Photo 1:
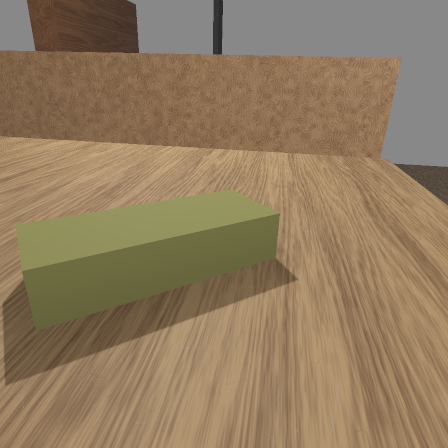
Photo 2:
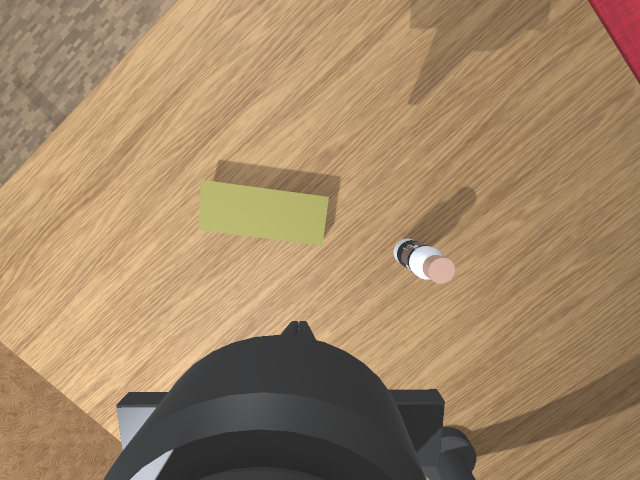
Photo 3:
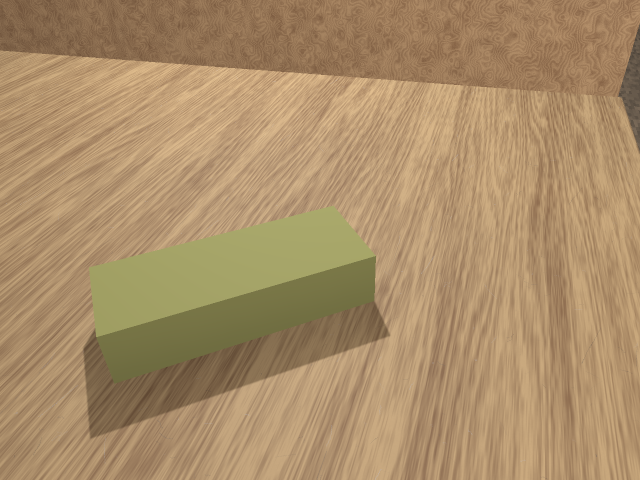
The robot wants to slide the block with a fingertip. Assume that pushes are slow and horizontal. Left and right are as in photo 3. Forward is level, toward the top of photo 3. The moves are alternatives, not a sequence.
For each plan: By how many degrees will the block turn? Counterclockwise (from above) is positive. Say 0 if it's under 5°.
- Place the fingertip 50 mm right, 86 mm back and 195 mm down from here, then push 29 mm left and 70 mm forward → -34
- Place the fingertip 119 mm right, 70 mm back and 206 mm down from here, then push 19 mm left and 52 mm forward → 16
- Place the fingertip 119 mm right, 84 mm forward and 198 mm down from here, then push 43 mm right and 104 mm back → -32
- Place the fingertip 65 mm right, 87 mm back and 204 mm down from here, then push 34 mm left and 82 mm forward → -39
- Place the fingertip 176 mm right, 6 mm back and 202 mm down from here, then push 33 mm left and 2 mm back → 0
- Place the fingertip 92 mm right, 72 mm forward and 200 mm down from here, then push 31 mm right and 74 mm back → -19
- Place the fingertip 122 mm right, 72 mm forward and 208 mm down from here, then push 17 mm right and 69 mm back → -19
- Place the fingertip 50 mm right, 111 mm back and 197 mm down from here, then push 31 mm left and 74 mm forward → -23
